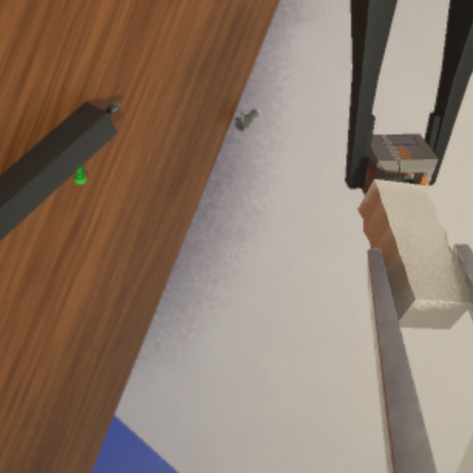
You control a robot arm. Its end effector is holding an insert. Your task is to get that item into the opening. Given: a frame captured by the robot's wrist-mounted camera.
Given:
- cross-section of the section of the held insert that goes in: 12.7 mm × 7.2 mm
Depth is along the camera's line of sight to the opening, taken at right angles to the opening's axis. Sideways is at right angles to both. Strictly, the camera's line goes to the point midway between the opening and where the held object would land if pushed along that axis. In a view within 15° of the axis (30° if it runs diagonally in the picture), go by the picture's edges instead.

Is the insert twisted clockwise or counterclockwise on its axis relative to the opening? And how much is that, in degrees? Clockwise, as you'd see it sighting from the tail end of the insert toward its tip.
clockwise, 8°

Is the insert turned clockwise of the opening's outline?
Yes.

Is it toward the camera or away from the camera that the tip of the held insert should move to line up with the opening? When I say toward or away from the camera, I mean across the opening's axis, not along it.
away

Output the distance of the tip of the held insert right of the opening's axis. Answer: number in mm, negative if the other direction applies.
-5.7

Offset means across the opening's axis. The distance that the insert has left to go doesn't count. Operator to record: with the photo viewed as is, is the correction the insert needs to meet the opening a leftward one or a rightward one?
Rightward

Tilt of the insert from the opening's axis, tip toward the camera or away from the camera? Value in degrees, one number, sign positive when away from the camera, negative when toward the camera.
-1

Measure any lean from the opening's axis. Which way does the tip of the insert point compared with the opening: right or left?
Right

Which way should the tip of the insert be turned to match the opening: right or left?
Left

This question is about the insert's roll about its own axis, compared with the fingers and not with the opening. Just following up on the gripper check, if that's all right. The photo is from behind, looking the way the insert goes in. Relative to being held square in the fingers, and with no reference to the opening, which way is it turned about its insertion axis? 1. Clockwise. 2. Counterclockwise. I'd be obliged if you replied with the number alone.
1

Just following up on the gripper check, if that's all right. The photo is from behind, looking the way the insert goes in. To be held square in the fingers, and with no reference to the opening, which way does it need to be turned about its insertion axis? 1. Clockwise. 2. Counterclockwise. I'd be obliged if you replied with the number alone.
2

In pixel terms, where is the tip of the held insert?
[386, 184]

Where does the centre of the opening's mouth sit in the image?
[404, 182]

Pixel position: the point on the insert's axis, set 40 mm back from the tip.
[427, 297]

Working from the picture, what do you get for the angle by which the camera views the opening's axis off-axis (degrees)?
50°

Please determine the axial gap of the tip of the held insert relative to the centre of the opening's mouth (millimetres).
0.9 mm

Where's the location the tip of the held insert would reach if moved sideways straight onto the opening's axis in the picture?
[406, 184]

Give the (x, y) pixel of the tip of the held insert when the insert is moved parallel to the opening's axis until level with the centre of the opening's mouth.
[385, 182]

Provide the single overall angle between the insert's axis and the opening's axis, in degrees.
7°
